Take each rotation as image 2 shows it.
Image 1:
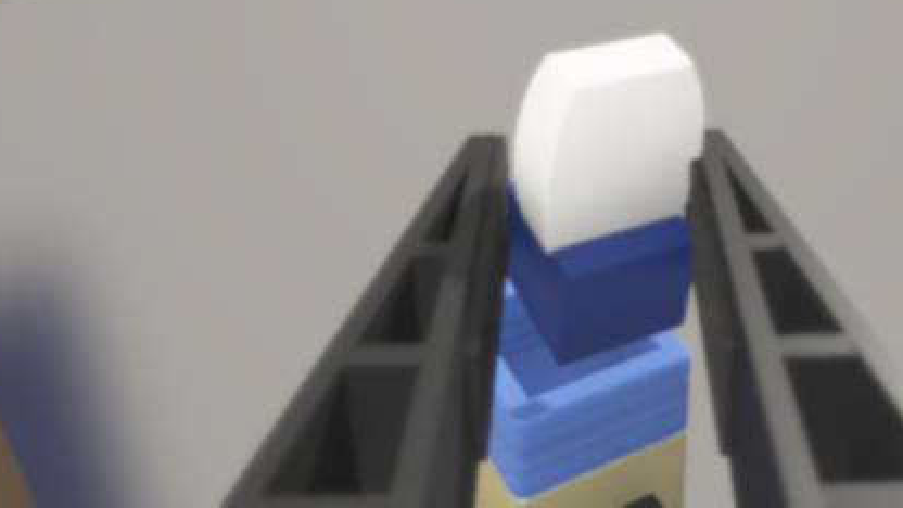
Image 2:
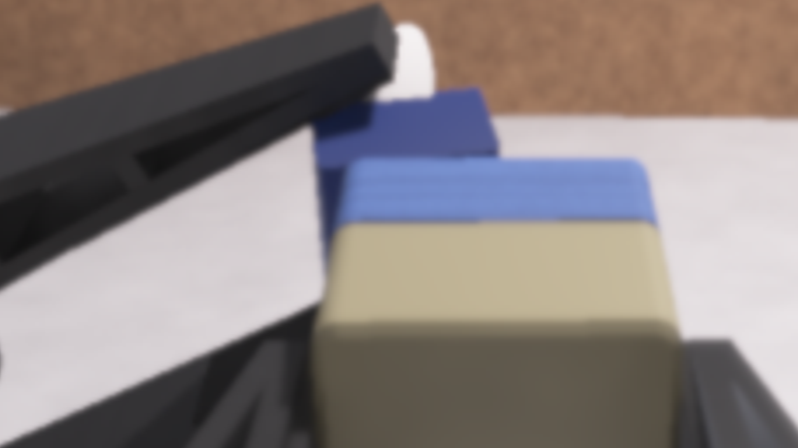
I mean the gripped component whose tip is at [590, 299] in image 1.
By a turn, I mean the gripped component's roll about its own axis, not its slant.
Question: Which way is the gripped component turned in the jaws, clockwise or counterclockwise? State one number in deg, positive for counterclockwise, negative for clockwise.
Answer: -26
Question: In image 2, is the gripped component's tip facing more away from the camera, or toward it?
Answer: Toward
